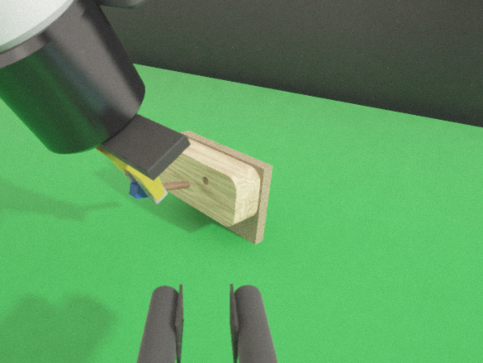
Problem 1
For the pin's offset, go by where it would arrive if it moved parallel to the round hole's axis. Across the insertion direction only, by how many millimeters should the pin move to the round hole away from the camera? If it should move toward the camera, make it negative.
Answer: -4 mm

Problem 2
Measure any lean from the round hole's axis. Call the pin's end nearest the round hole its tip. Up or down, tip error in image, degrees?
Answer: Down 10°

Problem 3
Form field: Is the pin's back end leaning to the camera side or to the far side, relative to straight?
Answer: The back end leans 9° to the camera side.

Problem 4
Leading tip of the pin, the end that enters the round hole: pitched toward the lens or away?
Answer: Away

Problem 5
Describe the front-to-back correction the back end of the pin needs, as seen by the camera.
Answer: Leaning away from the camera

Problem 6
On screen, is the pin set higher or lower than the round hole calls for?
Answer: higher
